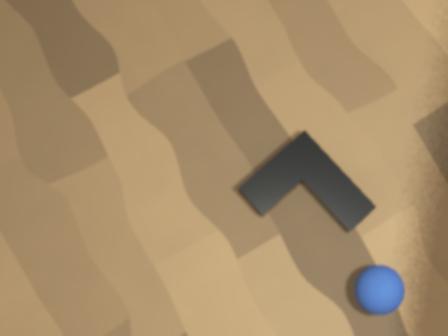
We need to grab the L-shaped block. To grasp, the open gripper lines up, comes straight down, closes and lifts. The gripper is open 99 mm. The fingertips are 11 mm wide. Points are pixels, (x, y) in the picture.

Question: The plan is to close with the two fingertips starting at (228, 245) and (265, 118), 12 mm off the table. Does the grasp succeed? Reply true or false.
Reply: false
